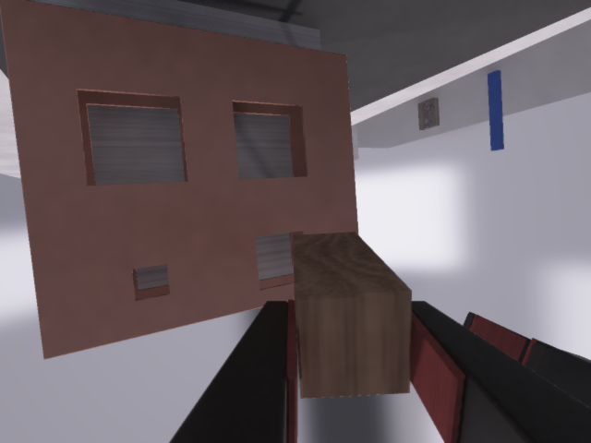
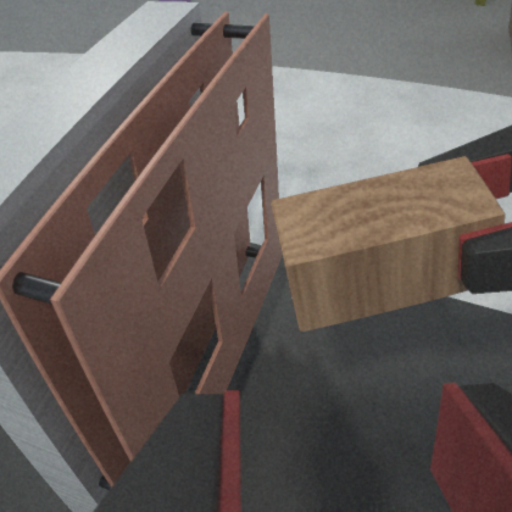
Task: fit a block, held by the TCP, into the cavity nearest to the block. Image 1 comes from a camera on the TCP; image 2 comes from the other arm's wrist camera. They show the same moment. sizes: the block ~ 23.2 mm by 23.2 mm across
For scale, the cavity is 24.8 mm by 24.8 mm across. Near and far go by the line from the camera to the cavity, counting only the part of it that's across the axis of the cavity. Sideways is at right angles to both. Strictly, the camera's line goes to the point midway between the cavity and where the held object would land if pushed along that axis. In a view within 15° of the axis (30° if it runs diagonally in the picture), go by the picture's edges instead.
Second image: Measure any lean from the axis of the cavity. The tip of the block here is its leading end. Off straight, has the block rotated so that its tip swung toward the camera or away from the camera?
Toward the camera
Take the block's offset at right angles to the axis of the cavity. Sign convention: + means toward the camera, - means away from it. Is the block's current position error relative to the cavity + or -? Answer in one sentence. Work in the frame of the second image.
The error is +.
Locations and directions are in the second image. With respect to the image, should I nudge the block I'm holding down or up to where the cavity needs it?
up
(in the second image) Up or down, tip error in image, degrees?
Down 23°
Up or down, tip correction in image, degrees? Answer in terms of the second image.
Up 23°
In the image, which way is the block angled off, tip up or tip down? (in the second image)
Tip down
